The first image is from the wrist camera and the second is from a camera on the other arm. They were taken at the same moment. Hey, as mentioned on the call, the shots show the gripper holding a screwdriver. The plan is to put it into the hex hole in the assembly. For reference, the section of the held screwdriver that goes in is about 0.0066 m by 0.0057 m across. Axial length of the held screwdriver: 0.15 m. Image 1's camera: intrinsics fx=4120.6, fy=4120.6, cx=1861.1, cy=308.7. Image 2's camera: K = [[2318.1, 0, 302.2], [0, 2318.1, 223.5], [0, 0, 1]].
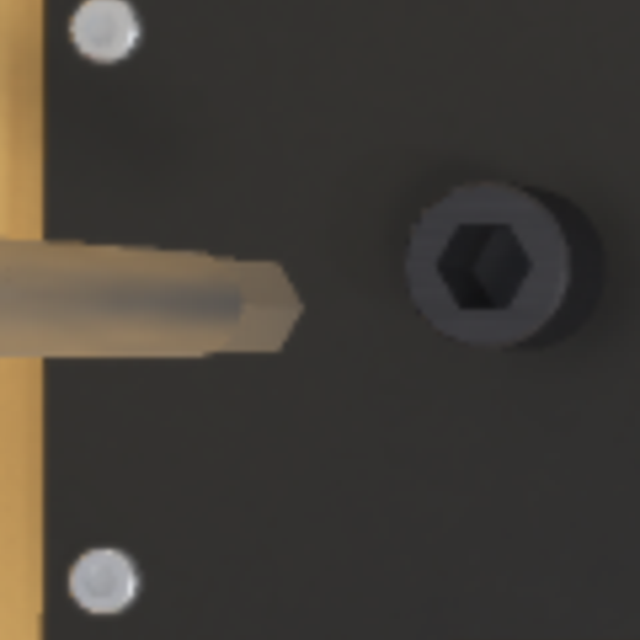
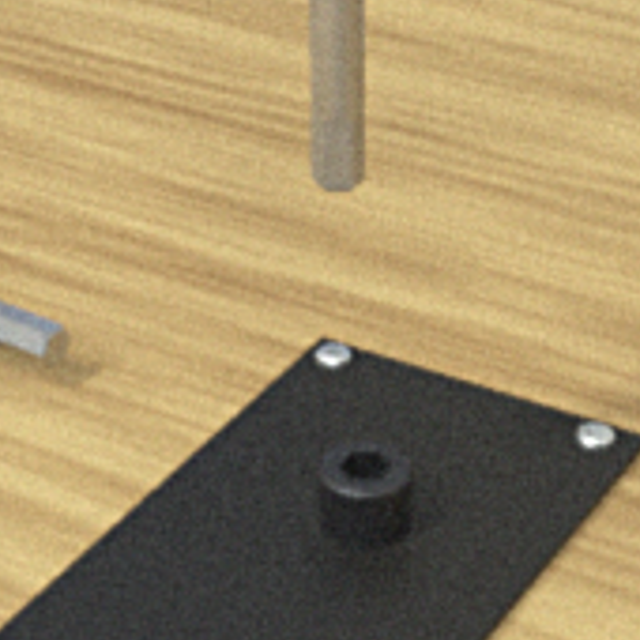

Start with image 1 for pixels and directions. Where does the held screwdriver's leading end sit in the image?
(255, 307)
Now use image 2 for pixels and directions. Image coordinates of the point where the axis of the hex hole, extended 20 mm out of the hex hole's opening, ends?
(365, 335)
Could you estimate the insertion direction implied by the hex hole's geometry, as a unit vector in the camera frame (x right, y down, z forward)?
[0.02, 0.87, 0.49]
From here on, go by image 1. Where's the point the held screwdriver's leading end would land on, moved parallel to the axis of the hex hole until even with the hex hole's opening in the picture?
(481, 317)
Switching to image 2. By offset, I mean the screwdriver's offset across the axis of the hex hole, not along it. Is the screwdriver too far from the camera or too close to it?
Too far from the camera, by 2.1 mm.
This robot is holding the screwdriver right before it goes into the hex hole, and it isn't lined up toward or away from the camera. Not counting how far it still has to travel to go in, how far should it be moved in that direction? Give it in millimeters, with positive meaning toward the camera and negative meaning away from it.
+2.1 mm
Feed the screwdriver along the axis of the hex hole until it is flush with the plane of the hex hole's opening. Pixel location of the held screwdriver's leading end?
(341, 457)
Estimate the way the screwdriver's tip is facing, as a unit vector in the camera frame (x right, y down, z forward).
[0.02, 0.87, 0.49]
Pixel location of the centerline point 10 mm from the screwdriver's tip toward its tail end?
(337, 109)
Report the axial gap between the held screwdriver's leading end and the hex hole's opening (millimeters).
40.9
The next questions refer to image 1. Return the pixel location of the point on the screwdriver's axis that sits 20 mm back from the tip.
(117, 302)
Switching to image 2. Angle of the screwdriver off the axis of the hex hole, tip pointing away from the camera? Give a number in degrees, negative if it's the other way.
0.0
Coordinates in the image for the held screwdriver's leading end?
(338, 182)
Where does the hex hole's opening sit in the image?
(365, 466)
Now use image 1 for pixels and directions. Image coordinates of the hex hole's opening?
(483, 265)
